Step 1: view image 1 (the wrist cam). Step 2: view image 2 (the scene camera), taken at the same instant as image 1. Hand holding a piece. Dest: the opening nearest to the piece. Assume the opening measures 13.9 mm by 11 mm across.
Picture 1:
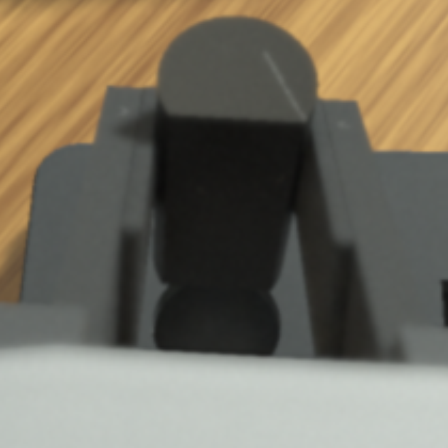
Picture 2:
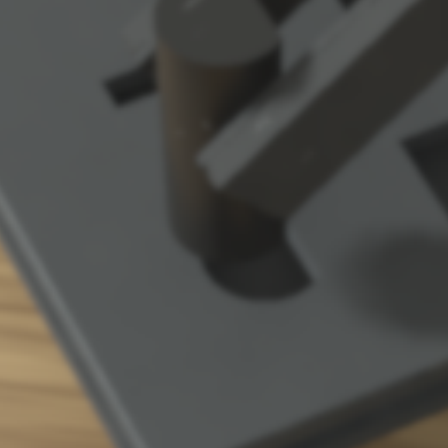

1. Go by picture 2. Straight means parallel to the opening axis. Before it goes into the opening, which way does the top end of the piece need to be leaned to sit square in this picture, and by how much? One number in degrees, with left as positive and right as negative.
-2°

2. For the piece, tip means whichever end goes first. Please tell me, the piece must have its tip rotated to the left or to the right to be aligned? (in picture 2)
To the left.

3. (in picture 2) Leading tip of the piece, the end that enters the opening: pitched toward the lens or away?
Toward the lens

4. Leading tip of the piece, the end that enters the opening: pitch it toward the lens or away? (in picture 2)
Away

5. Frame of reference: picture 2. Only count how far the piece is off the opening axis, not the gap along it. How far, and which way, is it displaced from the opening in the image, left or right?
3.5 mm left

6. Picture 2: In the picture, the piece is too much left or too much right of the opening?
Too much left

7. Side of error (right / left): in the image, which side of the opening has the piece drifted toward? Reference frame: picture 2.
Left

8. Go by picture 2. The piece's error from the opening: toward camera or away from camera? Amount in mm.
Toward camera, 1.7 mm.

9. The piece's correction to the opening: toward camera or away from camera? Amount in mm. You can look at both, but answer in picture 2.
Away from camera, 1.7 mm.
